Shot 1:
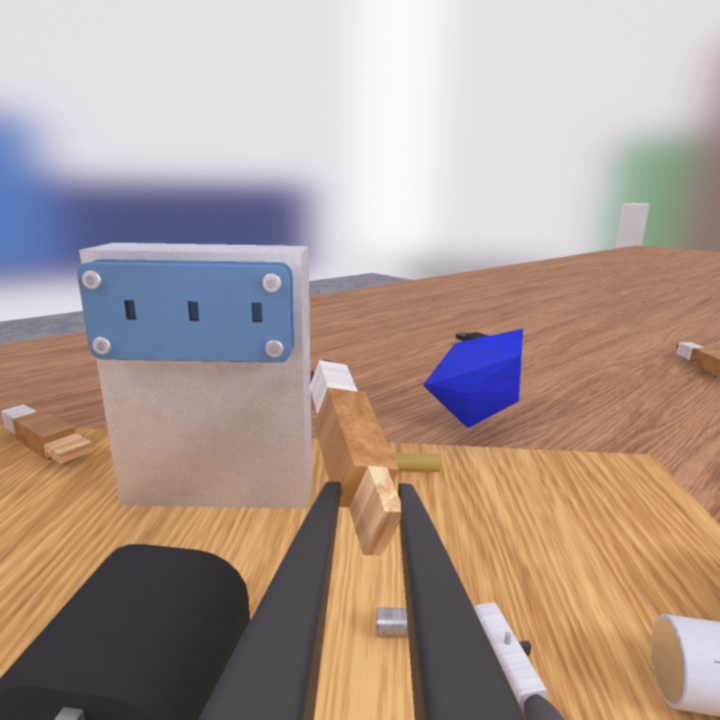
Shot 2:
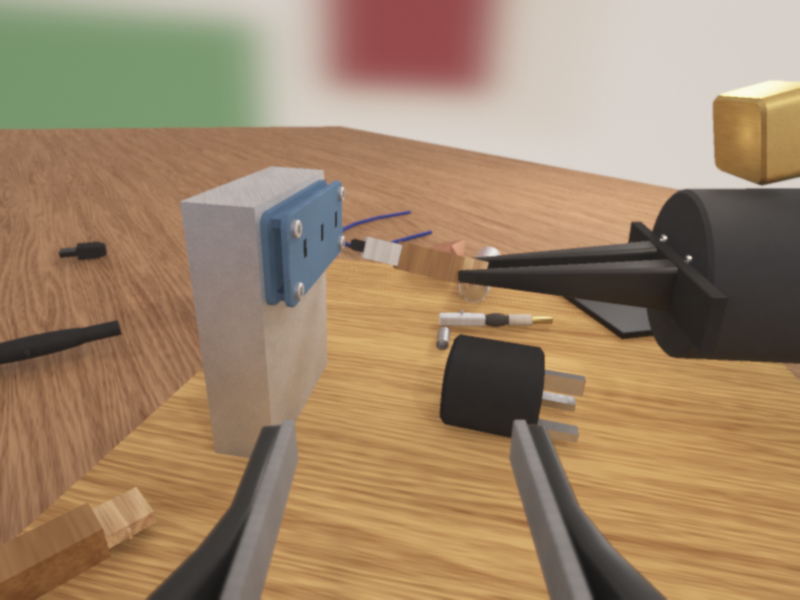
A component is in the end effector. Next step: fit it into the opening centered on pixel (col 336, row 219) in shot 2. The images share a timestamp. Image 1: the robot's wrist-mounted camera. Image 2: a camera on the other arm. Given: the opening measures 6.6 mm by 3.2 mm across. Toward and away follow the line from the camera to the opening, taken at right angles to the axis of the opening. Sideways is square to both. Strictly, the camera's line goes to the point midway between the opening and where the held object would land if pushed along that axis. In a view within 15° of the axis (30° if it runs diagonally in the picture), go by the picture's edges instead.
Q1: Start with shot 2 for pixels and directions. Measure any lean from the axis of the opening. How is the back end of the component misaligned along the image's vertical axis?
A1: Tilted down
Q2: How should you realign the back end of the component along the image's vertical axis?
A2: Tilt it up
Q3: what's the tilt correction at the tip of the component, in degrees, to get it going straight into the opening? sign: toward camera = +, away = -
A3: -19°
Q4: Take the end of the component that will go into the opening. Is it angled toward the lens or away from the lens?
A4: Toward the lens
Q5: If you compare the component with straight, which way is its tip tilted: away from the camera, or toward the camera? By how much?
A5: Toward the camera, 19 degrees
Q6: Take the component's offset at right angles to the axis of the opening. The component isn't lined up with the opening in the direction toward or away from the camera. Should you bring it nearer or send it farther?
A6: Nearer
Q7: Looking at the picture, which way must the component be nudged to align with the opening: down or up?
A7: Up
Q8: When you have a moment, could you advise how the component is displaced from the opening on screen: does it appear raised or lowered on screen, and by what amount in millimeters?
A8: Lowered, 11 mm
